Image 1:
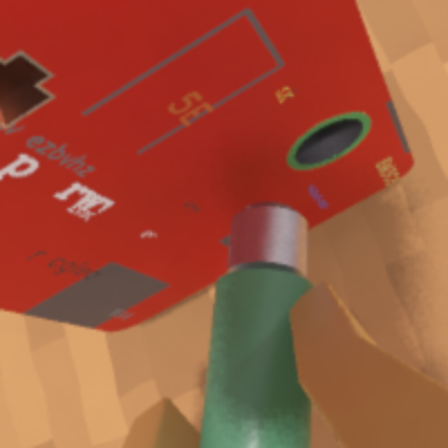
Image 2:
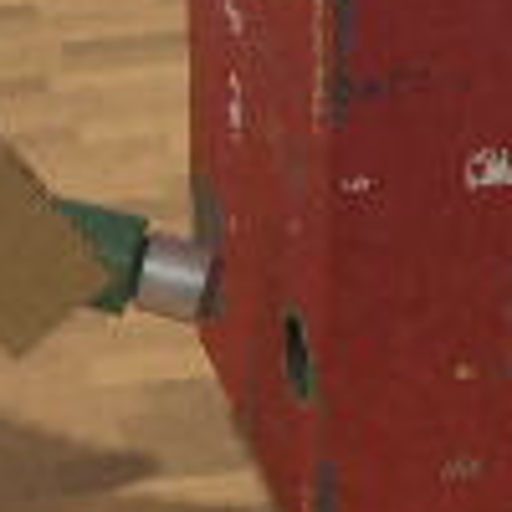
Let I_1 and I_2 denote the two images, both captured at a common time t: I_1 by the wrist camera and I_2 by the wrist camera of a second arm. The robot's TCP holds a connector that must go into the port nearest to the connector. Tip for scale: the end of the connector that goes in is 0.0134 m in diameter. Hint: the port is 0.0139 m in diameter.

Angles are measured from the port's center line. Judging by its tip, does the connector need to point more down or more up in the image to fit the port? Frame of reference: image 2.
up

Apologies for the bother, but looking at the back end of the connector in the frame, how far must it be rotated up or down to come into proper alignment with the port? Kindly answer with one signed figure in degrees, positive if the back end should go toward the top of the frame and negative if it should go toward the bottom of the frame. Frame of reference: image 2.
-24°

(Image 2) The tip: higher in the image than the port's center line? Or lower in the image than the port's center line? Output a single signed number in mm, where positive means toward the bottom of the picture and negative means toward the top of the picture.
-13

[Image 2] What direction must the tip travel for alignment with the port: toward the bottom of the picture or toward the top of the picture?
down

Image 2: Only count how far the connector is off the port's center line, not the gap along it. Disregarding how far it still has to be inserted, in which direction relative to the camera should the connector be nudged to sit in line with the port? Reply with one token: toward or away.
toward

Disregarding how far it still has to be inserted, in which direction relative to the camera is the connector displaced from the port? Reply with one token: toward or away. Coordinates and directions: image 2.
away

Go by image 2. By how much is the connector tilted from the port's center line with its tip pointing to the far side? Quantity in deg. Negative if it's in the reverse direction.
-14

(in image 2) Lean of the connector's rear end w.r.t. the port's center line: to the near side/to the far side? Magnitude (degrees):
far side, 14 degrees
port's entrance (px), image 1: (329, 142)
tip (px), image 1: (270, 214)
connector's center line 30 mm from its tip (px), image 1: (259, 383)
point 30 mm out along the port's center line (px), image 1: (406, 284)
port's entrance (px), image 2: (296, 357)
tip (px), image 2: (217, 289)
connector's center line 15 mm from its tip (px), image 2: (128, 265)
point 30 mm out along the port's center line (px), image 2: (111, 386)
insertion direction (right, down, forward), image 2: [0.96, -0.19, 0.22]
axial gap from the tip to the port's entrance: 9 mm
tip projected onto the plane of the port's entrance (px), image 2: (270, 281)
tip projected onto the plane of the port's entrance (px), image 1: (250, 172)

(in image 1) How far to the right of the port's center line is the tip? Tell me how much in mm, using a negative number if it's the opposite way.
-15

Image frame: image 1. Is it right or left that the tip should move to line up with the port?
right
